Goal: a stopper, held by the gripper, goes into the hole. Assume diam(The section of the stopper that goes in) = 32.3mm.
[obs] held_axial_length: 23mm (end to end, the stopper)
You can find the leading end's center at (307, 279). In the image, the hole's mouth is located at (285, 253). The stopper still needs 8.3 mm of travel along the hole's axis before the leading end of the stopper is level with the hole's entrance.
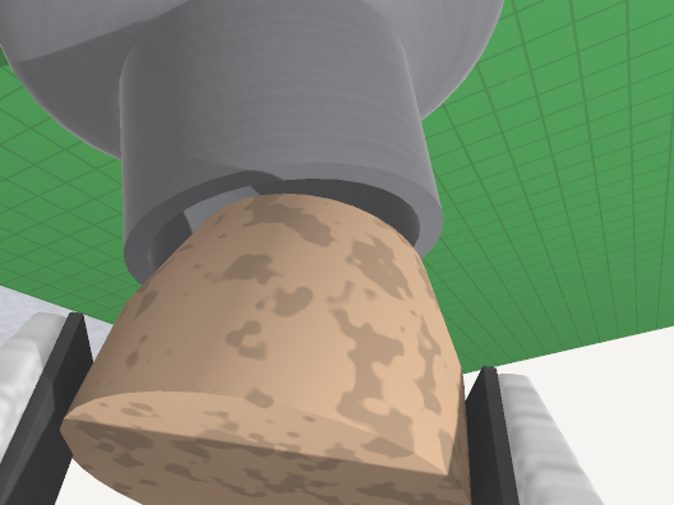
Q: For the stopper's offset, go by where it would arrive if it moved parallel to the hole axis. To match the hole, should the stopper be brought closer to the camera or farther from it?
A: Farther
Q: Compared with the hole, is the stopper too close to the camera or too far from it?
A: Too close
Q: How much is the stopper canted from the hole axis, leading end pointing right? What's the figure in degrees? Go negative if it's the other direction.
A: 16
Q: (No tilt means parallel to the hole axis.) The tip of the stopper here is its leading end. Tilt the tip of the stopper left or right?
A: Left
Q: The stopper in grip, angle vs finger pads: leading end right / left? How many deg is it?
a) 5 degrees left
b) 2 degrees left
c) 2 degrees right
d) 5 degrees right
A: d
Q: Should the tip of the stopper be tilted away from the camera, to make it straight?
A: No
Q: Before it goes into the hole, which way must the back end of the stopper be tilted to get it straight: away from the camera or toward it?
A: The back end must be tilted 15° away from the camera.
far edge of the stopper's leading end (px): (306, 341)
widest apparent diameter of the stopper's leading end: 238 px
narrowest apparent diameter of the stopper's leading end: 143 px
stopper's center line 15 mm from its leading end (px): (278, 408)
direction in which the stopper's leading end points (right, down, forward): [0.19, -0.81, 0.56]
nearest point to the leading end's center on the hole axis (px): (293, 315)
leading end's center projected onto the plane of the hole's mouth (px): (297, 209)
